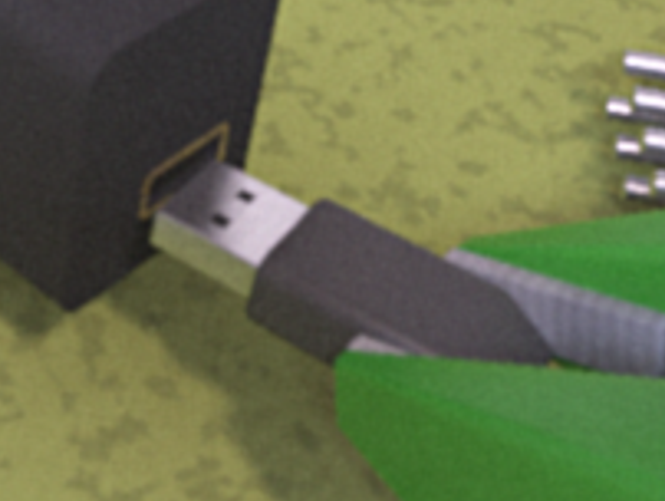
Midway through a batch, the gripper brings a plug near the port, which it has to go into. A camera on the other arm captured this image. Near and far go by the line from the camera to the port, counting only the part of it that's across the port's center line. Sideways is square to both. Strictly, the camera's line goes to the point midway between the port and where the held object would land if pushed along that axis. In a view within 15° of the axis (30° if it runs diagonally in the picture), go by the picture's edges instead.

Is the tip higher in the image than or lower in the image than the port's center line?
lower
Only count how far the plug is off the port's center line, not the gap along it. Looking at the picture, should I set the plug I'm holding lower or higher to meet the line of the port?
higher
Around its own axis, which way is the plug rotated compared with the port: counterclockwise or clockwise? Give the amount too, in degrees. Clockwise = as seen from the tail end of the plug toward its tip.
clockwise, 4 deg
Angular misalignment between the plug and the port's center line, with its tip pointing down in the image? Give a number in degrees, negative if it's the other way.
+6
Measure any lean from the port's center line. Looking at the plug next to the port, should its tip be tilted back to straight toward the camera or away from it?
Its tip should be tilted back away from the camera.
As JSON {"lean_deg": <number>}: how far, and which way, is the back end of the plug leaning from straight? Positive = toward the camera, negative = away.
{"lean_deg": -6}
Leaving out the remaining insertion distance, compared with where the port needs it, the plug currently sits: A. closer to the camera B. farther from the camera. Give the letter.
A
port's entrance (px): (184, 170)
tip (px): (181, 198)
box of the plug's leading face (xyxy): [148, 156, 213, 242]
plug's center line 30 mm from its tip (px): (453, 348)
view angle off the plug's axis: 73 deg
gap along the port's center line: 3.0 mm
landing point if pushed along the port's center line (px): (160, 183)
